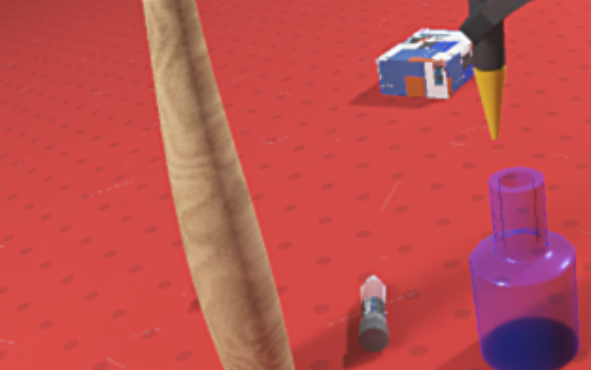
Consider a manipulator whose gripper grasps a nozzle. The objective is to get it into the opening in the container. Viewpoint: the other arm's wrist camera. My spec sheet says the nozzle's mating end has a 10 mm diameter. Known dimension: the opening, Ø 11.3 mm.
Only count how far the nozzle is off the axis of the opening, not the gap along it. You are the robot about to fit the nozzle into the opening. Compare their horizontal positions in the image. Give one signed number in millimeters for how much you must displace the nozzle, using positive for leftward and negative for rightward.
-5.4 mm
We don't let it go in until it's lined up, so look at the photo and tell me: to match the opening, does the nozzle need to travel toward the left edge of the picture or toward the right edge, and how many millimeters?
Toward the right edge, 5.4 mm
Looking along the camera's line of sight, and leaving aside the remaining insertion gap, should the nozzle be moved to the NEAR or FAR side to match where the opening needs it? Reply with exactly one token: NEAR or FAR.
NEAR
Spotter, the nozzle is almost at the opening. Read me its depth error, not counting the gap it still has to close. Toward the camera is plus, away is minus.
-3.6 mm
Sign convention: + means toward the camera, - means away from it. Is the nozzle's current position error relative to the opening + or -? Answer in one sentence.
The error is -.
